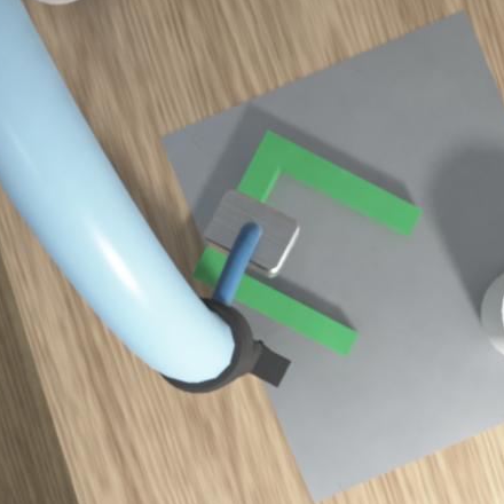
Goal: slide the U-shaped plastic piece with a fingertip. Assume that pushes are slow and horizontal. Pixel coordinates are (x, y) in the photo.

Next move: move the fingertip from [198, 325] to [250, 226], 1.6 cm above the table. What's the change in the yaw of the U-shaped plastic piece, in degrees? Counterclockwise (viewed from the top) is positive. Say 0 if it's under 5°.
-17
